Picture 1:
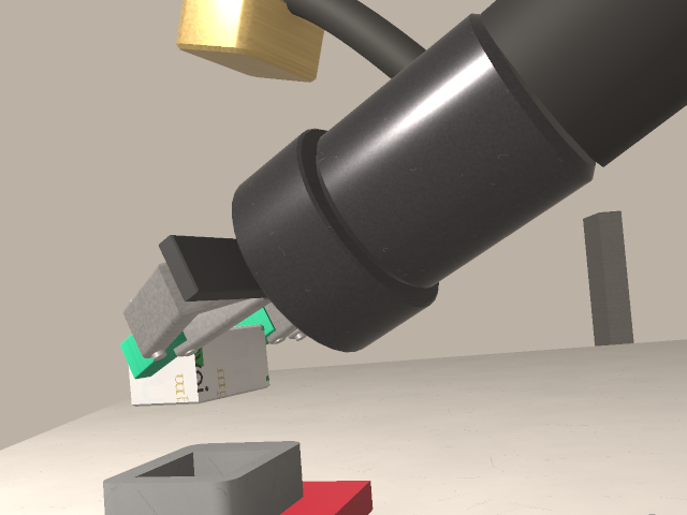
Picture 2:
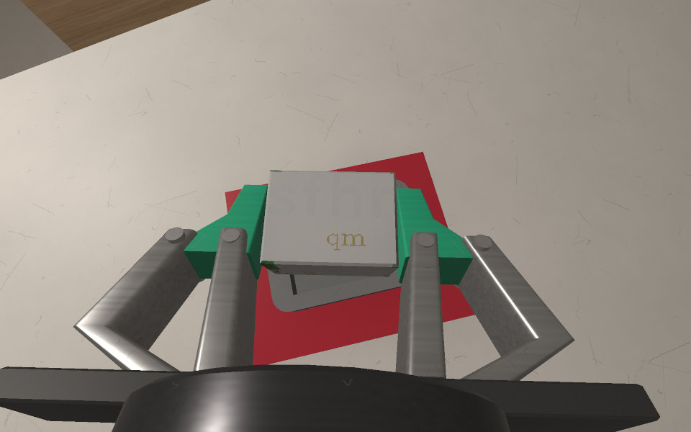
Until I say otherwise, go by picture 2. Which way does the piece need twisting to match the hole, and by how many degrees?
Counterclockwise, 14.0°
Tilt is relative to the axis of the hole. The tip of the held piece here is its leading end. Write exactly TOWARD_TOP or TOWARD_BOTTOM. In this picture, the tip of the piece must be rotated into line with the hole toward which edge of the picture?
TOWARD_TOP
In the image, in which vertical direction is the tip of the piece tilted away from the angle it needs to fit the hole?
Down
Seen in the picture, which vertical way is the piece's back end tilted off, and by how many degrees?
Up, 1.6°
